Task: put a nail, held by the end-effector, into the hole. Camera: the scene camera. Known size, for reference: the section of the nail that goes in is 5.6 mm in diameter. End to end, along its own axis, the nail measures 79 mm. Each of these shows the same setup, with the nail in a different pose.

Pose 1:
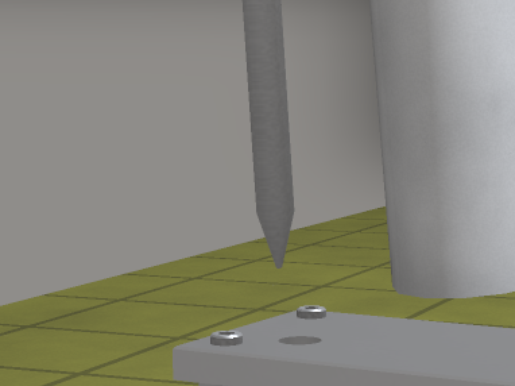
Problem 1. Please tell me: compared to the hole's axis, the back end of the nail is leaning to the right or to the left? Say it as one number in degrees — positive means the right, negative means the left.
-3

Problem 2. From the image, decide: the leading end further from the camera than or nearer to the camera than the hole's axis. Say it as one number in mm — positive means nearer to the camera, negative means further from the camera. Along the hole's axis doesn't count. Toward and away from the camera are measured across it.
-6.7

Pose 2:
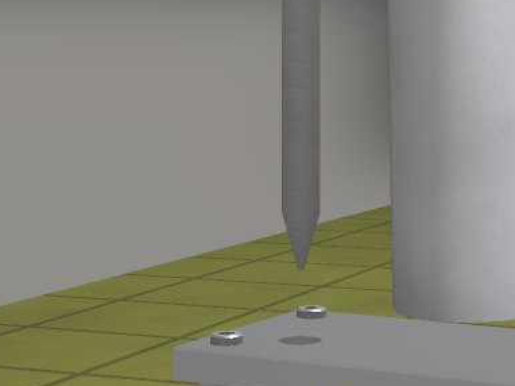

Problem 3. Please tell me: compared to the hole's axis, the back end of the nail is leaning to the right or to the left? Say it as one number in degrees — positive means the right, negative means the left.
0

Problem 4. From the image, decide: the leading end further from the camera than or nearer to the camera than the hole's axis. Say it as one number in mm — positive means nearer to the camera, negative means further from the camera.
-3.3

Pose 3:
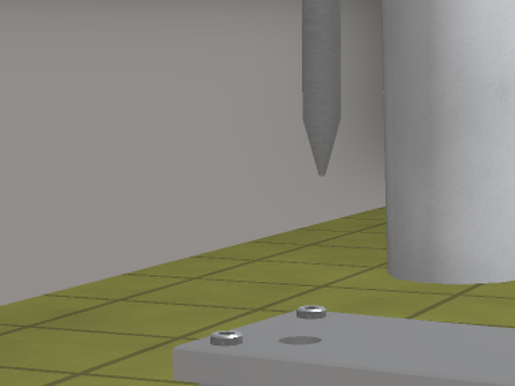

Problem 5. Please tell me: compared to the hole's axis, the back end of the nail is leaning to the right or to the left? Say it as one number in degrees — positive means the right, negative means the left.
0

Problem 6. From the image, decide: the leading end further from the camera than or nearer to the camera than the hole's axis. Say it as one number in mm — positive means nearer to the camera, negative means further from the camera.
-3.1

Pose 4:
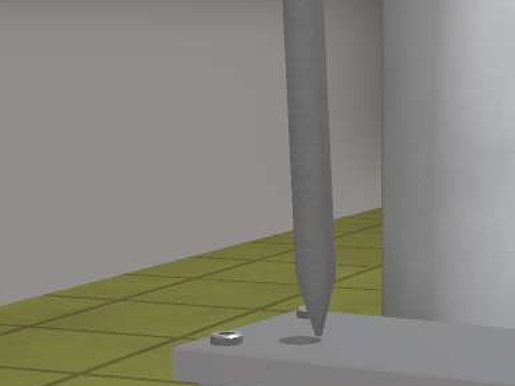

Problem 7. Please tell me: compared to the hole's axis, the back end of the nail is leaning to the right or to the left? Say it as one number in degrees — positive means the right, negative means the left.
-2

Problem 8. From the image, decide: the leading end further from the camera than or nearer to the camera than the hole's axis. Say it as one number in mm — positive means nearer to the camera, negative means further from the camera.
8.5

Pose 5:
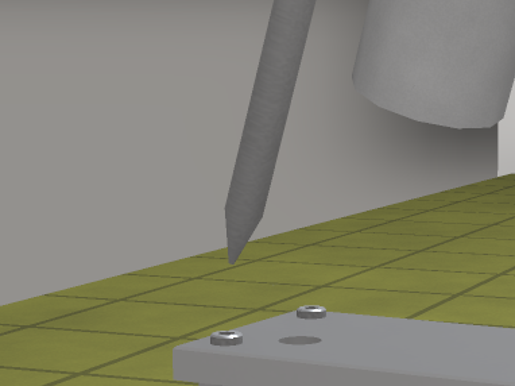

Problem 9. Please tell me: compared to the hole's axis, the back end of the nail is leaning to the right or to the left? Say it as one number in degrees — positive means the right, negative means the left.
13

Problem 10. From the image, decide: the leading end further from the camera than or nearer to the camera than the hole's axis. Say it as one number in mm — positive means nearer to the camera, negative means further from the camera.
-4.8

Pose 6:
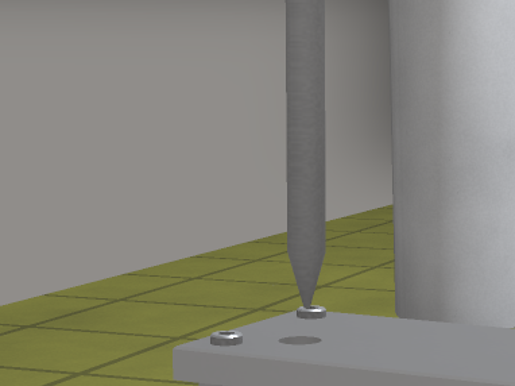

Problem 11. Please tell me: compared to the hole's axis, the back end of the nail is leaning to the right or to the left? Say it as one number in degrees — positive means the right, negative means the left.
0

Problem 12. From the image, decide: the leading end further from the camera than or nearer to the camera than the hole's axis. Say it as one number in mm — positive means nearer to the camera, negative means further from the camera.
-2.1

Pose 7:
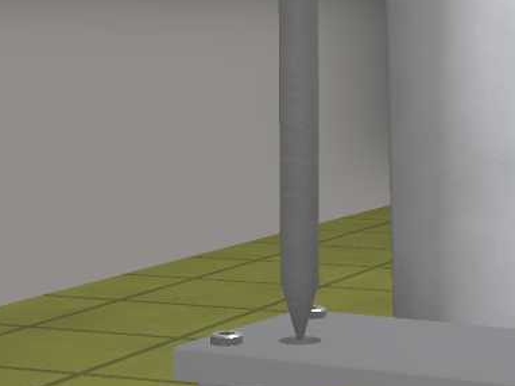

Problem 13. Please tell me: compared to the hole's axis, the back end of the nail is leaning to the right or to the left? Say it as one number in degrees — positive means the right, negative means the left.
0

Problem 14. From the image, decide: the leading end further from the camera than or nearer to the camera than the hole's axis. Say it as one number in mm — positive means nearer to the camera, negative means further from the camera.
0.0

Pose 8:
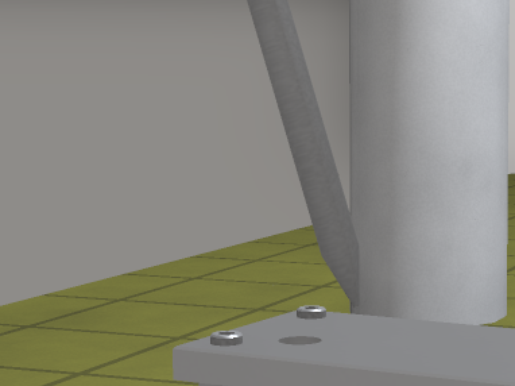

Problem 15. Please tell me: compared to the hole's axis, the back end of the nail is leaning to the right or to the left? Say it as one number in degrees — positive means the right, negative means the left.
-16

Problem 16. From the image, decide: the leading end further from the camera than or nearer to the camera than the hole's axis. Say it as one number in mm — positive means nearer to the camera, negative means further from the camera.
2.8
